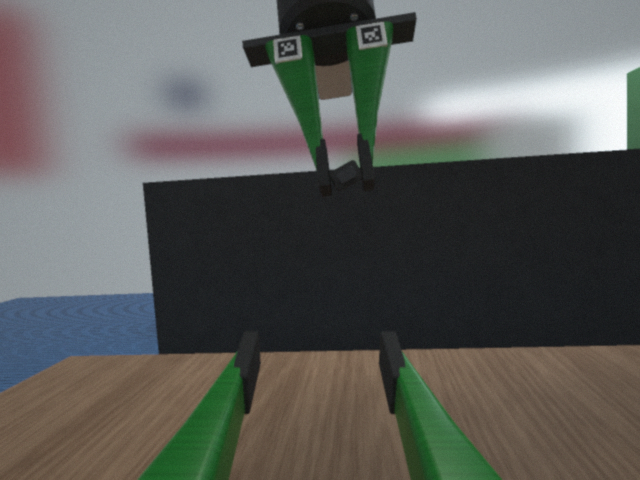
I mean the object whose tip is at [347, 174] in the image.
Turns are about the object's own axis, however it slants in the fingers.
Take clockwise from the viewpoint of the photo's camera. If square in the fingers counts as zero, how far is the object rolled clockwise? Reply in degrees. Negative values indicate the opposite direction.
-21
